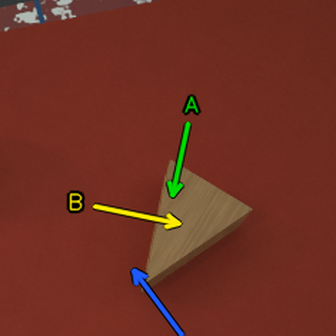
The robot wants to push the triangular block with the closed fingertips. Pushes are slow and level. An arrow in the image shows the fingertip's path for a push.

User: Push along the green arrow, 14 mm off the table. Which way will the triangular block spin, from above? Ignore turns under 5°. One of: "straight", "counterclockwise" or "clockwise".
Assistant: counterclockwise
